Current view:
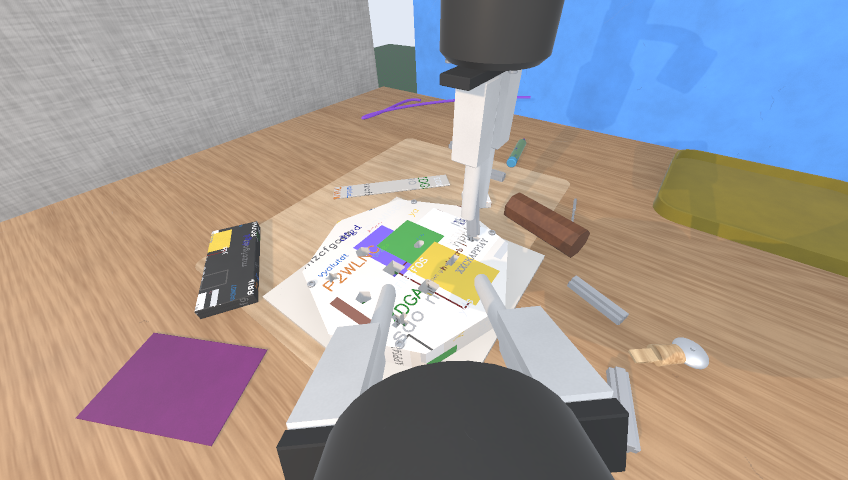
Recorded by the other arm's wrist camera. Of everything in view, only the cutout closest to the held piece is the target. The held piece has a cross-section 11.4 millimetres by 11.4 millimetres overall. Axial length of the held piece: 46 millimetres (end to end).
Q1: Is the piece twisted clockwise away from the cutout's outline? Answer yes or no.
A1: No
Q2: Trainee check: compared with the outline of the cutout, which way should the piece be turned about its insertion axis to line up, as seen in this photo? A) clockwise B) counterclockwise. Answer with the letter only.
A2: A
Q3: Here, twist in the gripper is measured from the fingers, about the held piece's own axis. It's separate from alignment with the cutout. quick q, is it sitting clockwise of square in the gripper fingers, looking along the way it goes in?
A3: no
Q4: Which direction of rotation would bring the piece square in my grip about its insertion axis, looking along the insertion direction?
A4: Clockwise
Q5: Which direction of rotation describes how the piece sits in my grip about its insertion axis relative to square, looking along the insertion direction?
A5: Counterclockwise
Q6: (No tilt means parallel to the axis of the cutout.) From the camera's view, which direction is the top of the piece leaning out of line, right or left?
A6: Left
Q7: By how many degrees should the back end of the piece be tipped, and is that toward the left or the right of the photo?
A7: 7°, toward the right.
